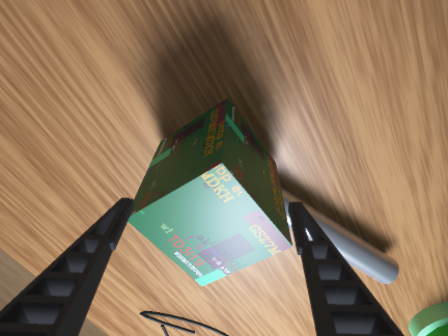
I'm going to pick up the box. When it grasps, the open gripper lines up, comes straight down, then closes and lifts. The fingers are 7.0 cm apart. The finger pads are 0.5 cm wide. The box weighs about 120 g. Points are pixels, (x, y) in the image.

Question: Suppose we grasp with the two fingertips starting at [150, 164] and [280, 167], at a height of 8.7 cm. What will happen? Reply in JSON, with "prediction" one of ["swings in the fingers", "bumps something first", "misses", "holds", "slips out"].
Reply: {"prediction": "slips out"}
